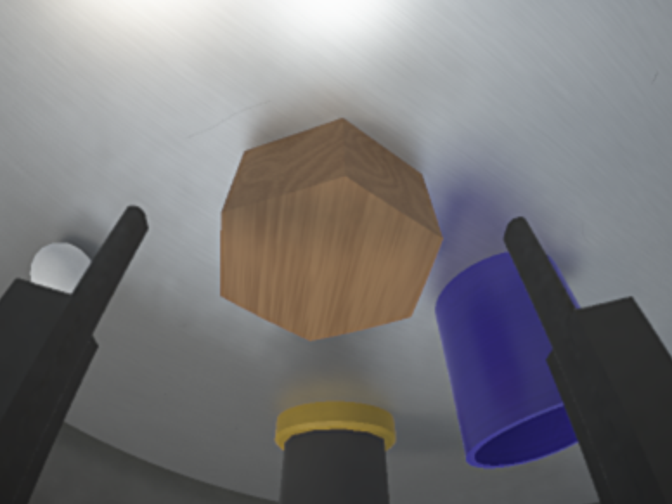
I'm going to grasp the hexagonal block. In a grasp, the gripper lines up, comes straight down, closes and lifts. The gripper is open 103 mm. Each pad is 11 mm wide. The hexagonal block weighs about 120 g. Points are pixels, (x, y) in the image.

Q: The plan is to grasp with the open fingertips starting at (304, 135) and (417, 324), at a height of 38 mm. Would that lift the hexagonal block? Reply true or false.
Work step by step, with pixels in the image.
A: Way in: clear.
The fingers overlap it by 4 mm from their tips.
Width at the pads: 75 mm
Once gripped, the pads press on it head-on.
Weight: about 120 g
Center of mass: (325, 236), 18 mm horizontally from the middle of where it's gripped
The pads can hold that.
Answer: true
